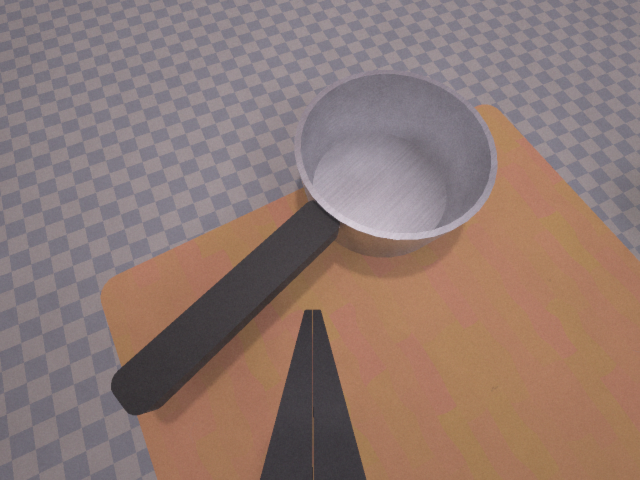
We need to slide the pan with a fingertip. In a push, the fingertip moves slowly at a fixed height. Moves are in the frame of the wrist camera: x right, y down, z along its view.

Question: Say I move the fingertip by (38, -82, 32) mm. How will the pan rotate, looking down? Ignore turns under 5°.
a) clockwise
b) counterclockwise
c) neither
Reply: c

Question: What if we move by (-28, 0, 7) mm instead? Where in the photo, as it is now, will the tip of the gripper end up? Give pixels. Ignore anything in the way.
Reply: (257, 311)

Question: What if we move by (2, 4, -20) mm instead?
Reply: (316, 334)

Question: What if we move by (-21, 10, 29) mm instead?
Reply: (276, 320)

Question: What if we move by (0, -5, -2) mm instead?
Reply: (312, 305)

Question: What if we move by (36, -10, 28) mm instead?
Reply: (377, 286)

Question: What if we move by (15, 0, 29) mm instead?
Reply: (339, 303)

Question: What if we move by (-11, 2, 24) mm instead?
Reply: (293, 308)
